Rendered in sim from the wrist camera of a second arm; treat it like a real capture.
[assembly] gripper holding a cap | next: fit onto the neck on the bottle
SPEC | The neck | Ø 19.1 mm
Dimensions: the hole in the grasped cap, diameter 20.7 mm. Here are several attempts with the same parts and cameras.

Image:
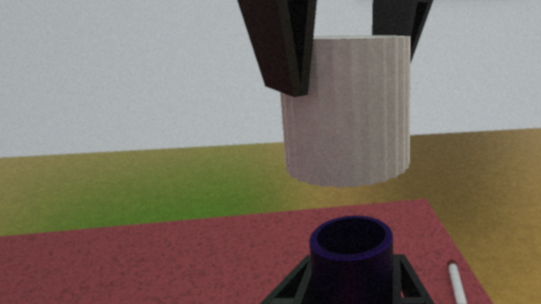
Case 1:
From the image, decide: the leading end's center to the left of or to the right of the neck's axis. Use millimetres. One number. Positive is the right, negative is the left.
0.0
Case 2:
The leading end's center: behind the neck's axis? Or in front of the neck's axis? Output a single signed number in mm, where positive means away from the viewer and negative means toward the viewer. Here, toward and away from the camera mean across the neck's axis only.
0.0
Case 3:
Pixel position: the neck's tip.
[351, 234]
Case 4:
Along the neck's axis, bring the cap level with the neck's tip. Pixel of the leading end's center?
[351, 234]

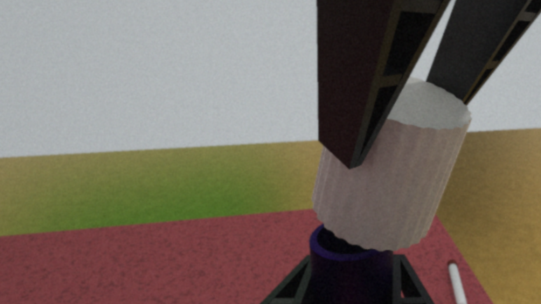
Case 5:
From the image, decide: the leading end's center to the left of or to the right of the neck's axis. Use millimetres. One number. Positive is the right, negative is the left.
4.9
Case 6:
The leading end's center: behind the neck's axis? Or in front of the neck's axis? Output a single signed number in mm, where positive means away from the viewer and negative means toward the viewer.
-2.2
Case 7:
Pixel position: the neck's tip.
[351, 234]
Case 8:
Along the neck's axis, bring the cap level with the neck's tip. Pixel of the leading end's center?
[373, 238]

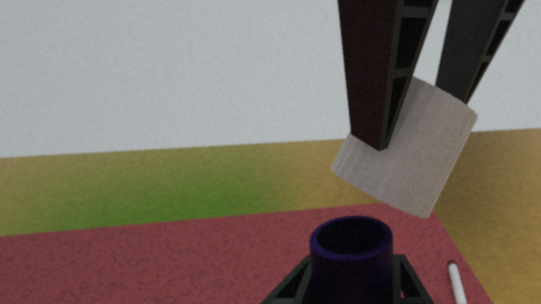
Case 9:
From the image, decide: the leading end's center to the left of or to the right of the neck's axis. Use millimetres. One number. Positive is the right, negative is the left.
6.9
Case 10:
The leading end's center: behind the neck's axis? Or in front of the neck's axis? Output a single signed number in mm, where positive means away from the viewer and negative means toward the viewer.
7.1
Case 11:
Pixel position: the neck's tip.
[351, 234]
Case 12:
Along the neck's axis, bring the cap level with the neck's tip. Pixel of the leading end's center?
[380, 218]

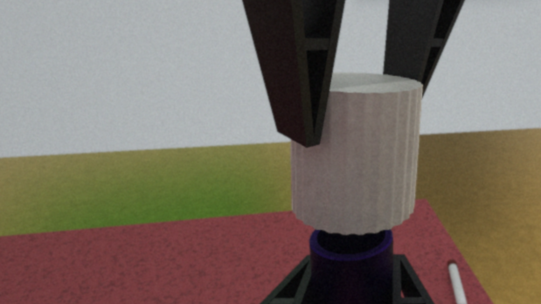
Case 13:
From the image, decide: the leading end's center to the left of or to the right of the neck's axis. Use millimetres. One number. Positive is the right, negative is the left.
0.8
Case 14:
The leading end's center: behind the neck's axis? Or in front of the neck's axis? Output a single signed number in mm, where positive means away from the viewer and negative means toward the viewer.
-1.6
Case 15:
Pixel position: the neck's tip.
[351, 234]
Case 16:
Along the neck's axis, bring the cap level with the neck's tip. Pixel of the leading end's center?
[355, 238]
